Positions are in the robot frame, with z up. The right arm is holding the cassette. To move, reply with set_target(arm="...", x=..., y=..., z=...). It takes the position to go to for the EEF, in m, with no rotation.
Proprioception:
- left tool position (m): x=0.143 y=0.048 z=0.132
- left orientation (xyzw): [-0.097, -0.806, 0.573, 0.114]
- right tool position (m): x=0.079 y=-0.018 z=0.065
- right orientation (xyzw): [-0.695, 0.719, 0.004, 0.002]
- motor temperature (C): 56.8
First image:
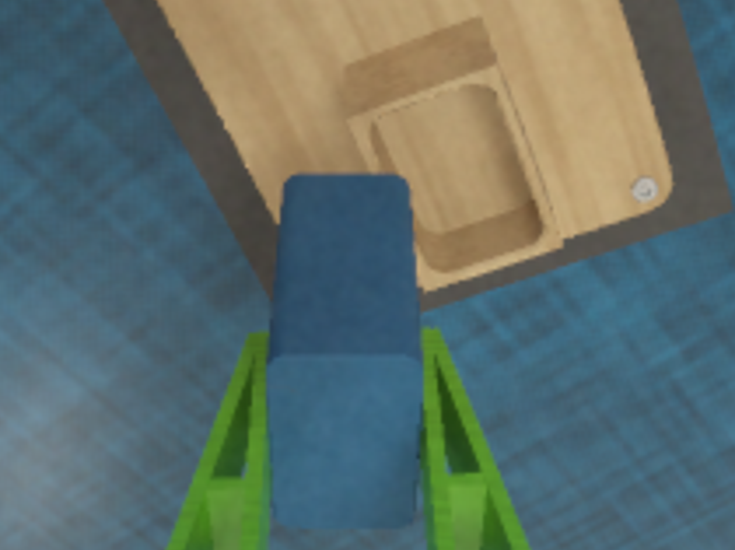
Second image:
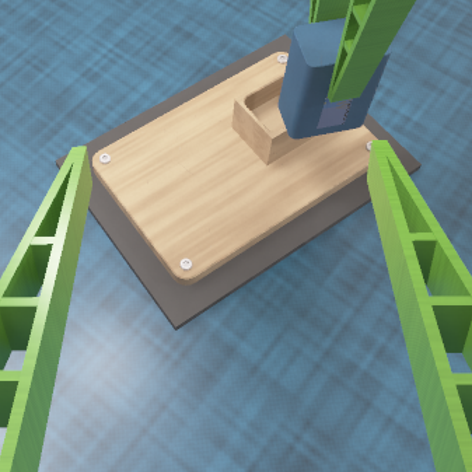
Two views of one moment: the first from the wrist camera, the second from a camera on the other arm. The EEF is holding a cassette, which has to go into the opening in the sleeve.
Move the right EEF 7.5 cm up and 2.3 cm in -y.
set_target(arm="right", x=0.079, y=-0.041, z=0.140)

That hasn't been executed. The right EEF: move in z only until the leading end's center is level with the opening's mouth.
set_target(arm="right", x=0.079, y=-0.018, z=0.054)

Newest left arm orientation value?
[-0.097, -0.806, 0.573, 0.114]
